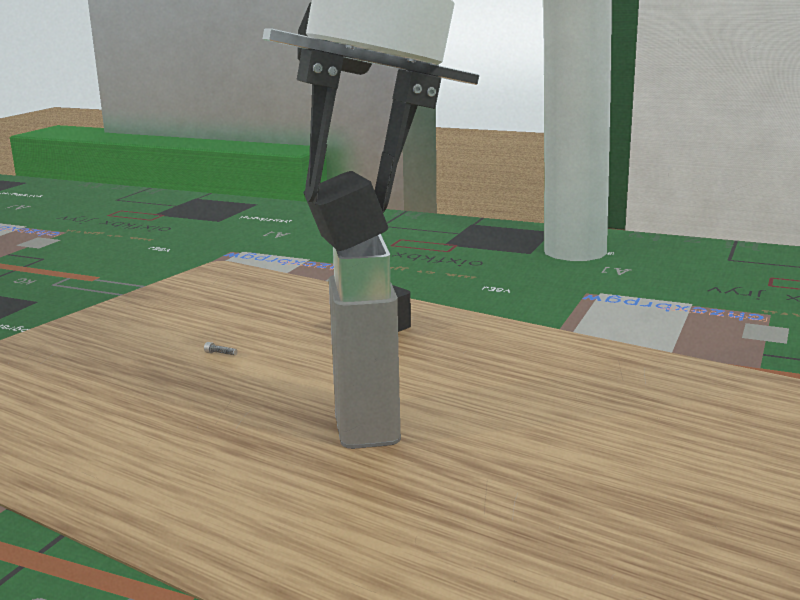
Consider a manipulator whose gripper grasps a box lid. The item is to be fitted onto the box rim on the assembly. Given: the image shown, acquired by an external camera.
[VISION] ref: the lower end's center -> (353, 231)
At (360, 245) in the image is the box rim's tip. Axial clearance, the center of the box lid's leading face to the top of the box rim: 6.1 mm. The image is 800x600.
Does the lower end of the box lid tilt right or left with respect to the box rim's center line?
Right

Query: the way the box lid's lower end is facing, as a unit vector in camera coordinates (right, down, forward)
[0.34, 0.87, 0.35]

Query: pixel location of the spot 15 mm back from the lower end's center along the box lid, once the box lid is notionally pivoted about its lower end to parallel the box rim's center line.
(352, 205)

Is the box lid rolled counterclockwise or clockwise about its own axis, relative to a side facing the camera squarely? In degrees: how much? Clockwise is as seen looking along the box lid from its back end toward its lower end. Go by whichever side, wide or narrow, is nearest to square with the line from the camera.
9° counterclockwise

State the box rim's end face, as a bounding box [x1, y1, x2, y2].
[331, 232, 390, 259]

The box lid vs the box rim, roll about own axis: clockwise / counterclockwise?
Counterclockwise

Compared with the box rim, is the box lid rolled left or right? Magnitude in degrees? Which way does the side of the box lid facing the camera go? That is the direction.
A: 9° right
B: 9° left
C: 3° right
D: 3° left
A

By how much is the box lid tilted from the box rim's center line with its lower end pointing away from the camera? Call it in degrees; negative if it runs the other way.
+1

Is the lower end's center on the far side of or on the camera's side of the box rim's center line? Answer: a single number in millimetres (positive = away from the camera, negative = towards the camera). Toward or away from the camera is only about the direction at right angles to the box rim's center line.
+6.7

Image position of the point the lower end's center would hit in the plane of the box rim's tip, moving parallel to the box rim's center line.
(354, 242)

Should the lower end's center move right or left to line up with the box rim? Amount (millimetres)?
3.2 mm right

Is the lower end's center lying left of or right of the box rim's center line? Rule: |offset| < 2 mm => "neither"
Left

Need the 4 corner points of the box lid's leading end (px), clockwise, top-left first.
(319, 234), (367, 212), (391, 229), (339, 252)

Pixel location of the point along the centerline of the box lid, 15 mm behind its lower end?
(344, 207)
